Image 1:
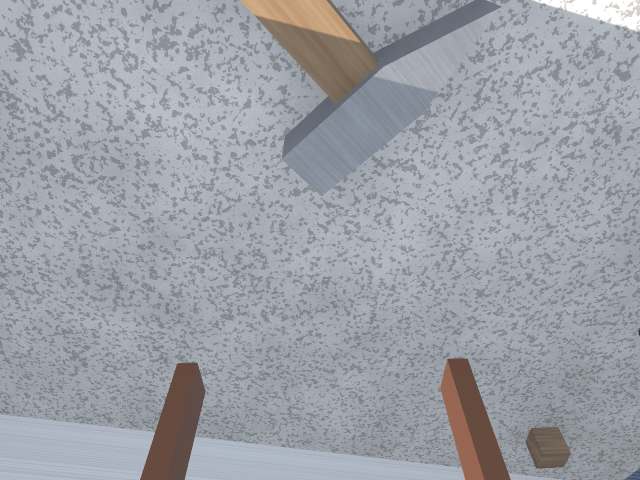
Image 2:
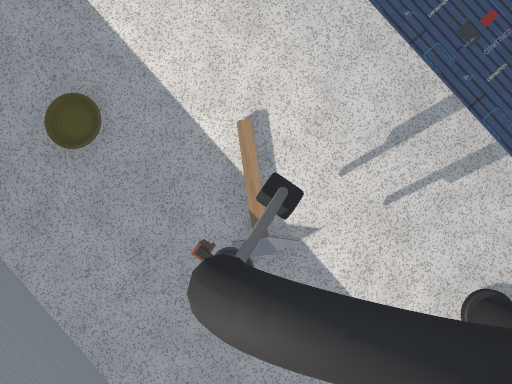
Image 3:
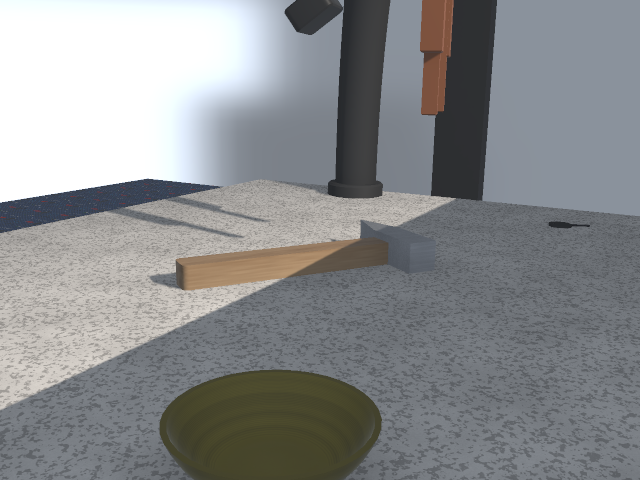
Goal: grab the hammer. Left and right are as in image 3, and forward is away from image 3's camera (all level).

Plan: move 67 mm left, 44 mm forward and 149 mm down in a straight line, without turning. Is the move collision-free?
No.
